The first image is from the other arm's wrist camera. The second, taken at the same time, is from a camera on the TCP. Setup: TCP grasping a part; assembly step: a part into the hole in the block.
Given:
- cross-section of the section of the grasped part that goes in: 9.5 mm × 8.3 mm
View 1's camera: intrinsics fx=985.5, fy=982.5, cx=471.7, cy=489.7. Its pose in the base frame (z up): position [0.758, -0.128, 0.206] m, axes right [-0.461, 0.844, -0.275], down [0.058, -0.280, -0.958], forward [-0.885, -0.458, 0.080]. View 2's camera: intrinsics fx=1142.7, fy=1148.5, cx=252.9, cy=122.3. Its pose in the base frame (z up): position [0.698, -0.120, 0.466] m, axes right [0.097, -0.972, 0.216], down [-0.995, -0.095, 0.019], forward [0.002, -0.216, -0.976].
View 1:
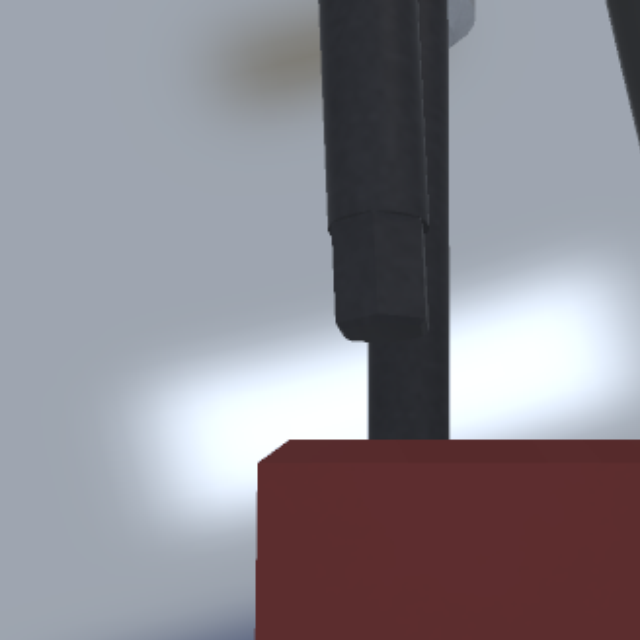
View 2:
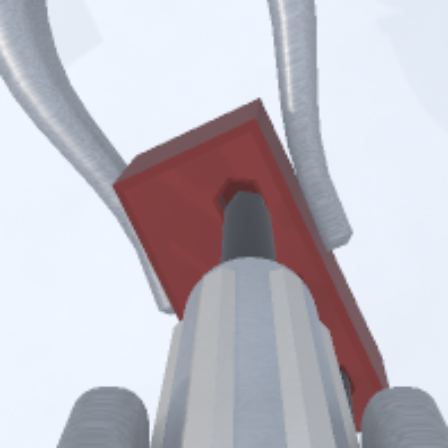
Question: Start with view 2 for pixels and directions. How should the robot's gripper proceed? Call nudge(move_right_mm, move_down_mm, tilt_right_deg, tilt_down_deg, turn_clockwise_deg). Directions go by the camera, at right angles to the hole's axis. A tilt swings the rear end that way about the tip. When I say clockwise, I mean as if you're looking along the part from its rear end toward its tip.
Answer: nudge(-2.0, 0.6, -2, 1, -4)
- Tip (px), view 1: (383, 333)
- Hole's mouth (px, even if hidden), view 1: (405, 460)
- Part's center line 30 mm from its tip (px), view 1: (369, 28)
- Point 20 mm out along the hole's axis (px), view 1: (405, 249)
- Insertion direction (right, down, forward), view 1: [0.01, 1.00, -0.09]
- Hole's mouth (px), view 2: (240, 202)
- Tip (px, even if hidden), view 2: (246, 211)
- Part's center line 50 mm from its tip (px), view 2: (248, 267)
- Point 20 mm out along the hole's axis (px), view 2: (235, 222)
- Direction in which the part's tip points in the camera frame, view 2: [-0.01, -0.11, 0.99]
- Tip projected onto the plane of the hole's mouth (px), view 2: (248, 199)
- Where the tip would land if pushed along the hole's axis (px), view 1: (383, 460)
